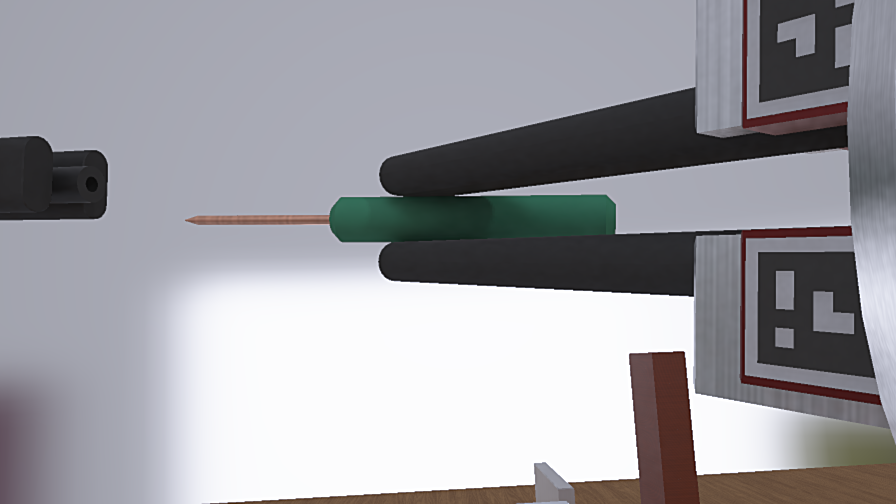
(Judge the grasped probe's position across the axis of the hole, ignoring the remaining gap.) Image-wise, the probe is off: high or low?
Low
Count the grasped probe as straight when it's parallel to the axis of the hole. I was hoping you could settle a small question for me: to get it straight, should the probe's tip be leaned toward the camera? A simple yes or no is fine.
No
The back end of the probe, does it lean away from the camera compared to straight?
Yes
